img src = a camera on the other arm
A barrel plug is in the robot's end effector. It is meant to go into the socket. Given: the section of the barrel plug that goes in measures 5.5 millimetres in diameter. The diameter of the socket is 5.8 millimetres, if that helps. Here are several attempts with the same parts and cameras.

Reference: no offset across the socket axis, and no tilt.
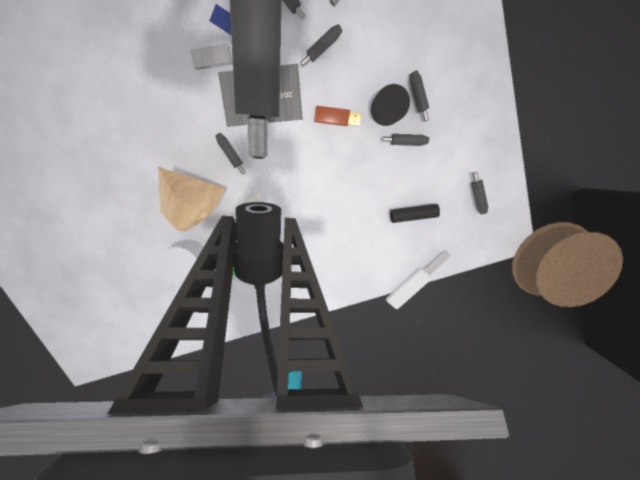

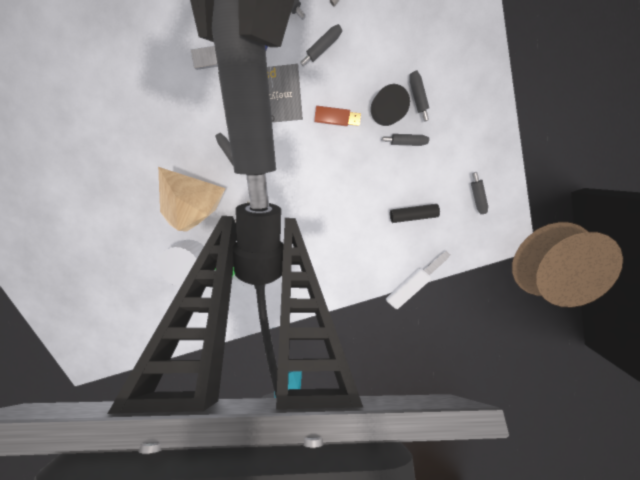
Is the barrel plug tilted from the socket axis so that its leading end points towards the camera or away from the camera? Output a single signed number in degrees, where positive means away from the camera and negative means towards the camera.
-3
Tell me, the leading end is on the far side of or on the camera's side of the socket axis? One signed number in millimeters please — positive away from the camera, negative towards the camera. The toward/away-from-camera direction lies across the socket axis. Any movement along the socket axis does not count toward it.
-3.7
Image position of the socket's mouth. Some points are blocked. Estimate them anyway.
(258, 208)
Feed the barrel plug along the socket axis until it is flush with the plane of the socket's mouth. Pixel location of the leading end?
(260, 212)

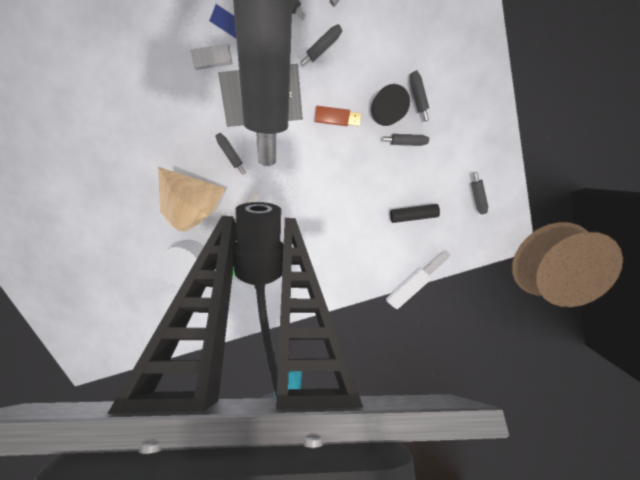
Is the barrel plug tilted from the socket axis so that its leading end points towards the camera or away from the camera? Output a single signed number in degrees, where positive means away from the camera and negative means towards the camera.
+18
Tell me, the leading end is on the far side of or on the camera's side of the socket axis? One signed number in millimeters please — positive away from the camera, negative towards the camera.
+0.6
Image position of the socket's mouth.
(258, 208)
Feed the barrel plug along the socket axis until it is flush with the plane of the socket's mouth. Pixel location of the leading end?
(267, 208)

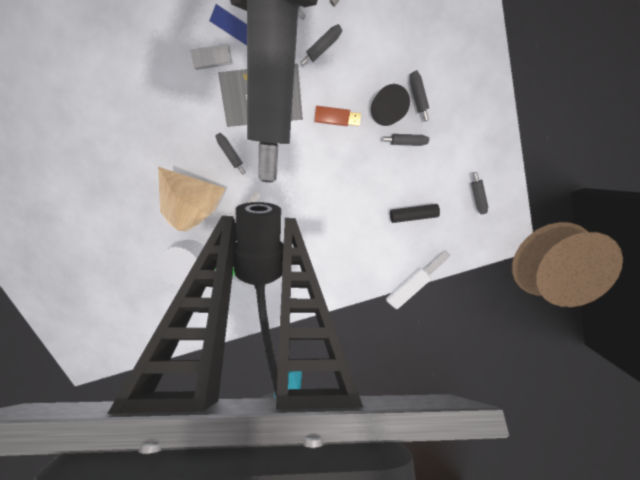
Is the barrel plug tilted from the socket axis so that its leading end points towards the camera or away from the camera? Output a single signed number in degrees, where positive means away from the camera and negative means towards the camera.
-1
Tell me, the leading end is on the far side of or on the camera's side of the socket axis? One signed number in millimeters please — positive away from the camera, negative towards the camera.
-1.8
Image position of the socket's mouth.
(258, 208)
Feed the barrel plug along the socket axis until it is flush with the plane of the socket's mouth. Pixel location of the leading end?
(267, 210)

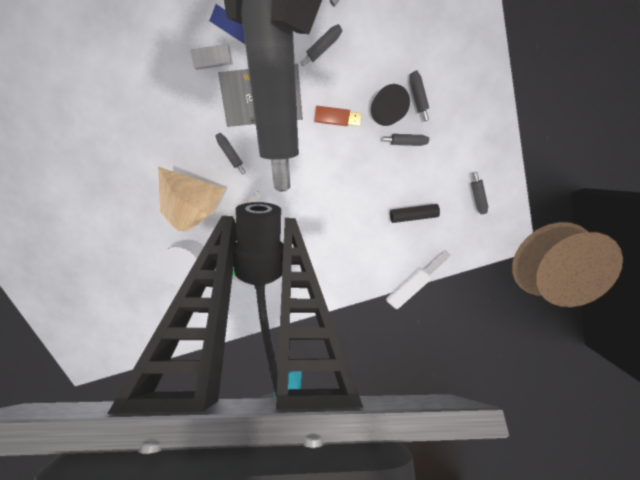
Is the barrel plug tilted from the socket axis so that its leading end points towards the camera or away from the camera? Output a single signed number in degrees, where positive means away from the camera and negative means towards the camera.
+6
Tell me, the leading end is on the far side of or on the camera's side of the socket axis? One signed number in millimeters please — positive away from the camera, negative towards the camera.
+3.4
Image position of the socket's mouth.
(258, 208)
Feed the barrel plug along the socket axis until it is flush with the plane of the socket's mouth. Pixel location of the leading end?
(282, 205)

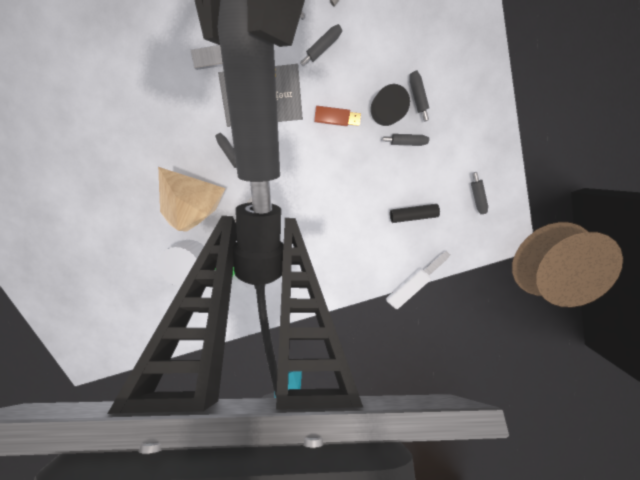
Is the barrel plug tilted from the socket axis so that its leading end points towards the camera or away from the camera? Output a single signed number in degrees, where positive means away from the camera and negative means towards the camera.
+4
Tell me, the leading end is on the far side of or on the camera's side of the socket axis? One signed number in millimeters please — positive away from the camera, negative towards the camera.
-4.2
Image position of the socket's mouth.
(258, 208)
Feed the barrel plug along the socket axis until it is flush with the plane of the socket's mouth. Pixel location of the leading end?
(262, 213)

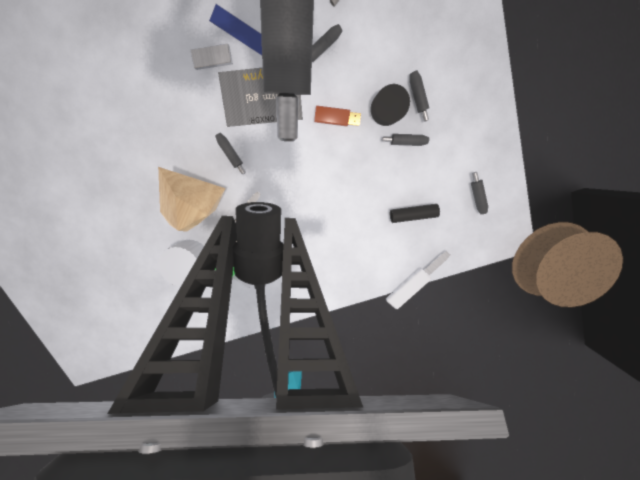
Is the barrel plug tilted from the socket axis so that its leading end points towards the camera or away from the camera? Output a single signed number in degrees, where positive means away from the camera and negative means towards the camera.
+2
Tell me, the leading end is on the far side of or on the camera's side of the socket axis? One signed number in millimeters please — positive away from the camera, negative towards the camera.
-4.4
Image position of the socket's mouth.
(258, 208)
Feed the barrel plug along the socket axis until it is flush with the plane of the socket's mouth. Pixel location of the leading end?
(285, 214)

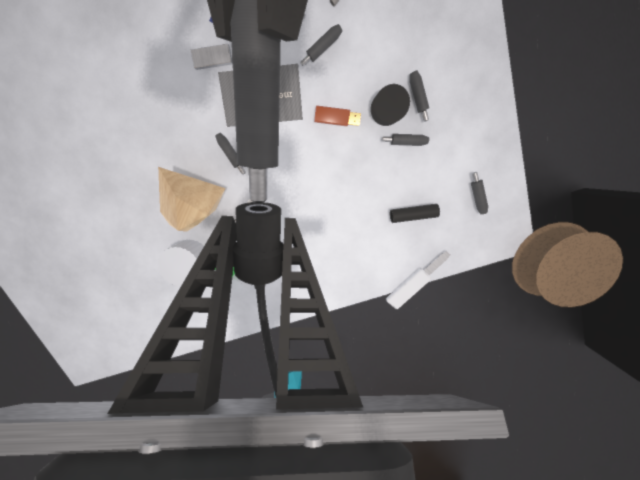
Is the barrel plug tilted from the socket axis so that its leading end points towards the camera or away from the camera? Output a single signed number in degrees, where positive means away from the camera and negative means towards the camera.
0
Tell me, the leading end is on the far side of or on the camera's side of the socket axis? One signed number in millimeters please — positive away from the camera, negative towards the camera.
-0.1
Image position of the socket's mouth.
(258, 208)
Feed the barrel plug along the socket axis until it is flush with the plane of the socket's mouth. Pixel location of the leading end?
(258, 208)
